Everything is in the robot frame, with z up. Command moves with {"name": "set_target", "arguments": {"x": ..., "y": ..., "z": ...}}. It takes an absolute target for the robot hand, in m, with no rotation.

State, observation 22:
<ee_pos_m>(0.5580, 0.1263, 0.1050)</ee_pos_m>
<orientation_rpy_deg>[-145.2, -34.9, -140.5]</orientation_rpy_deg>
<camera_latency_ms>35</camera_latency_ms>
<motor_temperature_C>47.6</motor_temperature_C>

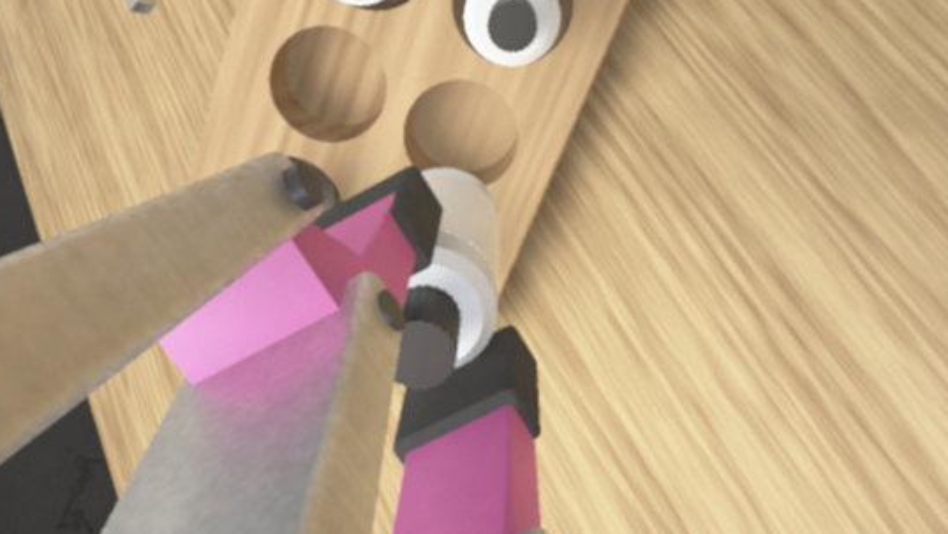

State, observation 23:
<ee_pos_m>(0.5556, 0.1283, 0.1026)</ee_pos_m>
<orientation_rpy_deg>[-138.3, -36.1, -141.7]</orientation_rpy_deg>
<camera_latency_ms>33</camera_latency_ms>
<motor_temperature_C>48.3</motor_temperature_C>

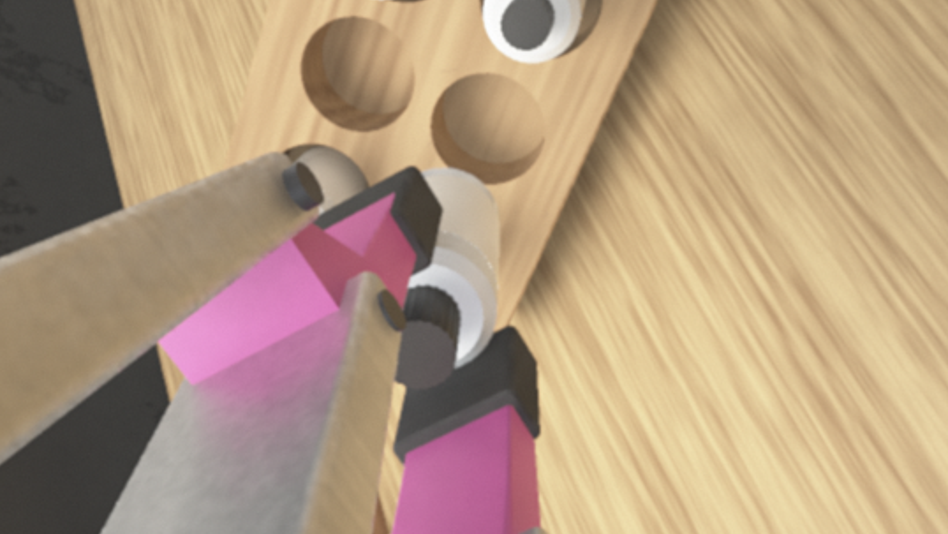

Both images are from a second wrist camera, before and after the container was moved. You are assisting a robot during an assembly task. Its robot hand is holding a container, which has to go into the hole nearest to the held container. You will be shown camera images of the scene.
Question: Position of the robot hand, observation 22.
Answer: (0.5580, 0.1263, 0.1050)
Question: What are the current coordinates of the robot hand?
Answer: (0.5556, 0.1283, 0.1026)
